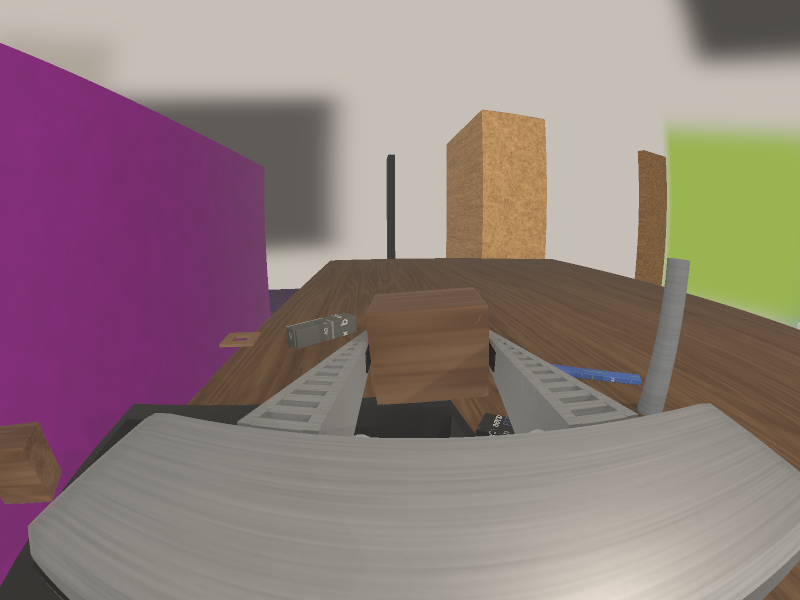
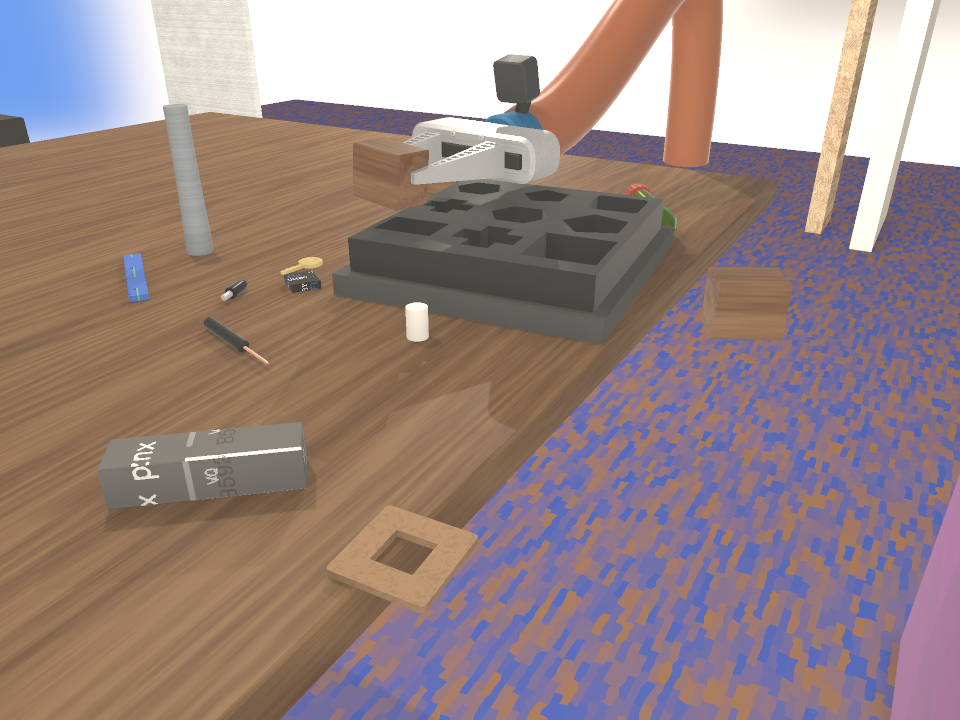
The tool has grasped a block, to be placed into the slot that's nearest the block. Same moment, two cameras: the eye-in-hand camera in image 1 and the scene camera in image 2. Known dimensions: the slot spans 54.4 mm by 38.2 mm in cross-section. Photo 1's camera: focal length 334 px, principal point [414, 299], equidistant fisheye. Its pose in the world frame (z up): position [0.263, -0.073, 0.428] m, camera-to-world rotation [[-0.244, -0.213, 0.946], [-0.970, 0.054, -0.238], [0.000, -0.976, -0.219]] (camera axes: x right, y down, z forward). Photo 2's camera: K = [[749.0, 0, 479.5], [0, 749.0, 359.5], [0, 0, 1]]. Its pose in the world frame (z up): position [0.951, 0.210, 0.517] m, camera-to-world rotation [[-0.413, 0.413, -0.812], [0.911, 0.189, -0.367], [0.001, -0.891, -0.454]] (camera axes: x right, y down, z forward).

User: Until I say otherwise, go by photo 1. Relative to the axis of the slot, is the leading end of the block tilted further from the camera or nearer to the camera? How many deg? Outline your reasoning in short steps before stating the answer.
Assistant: If it were straight, the block would be seen about 63° from end-on
It's seen about 61° from end-on
Its top leans 63 - 61 = 2° nearer to the camera, so its leading end points further from the camera
So: 2° further

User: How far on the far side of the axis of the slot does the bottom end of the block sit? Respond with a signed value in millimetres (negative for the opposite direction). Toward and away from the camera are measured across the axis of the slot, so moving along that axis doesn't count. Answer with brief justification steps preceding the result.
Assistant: Photo 1: leading end at [431, 384], slot at [413, 442]
Photo 2: leading end at [389, 199], slot at [411, 225]
Let g be the gap along the axis, d the offset away from photo 1's camera, and s the offset to the right in photo 1
s ≈ 8.6 mm
In photo 1 it looks 29.9 mm out along the axis: 0.8 g + 0.6 d - 0.02 s = 29.9
In photo 2 it looks 22.3 mm out along the axis: 0.96 g - 0.2 d + 0.21 s = 22.3
Solving: g = 24.9 mm, d = 16.9 mm
So: 16.9

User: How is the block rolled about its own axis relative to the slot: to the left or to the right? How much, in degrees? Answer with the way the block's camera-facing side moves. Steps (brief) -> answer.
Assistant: Across its leading end, its midline runs from [382, 387] to [479, 379]
Matched to the slot, that would run from [383, 393] to [476, 374]
So it's rolled about 14° to the left
So: 14° left

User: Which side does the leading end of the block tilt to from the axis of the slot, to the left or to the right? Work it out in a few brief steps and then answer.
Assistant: Leading end at [431, 384]
30 mm back along its center line: [427, 329]
If it were straight, that would be at [432, 328]
The difference has a component of 4.9 px to the left
At about 2.08 px/mm, that's 4.9 / 2.08 = 2.4 mm
Its top leans asin(2.4 / 30) = 5° that way, so its leading end points to the right
So: right
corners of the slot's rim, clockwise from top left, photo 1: [355, 427], [451, 415], [478, 455], [364, 474]
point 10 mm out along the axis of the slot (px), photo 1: [413, 426]
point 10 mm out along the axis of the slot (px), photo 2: [411, 214]
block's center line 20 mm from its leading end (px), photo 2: [390, 176]
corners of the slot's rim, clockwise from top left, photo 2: [373, 227], [395, 216], [449, 223], [429, 236]
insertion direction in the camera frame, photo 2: [0.00, 0.89, 0.45]
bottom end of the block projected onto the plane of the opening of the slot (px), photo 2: [391, 228]
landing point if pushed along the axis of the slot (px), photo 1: [430, 424]

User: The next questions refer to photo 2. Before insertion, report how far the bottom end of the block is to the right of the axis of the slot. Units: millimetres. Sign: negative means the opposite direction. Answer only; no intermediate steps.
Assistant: -18.0
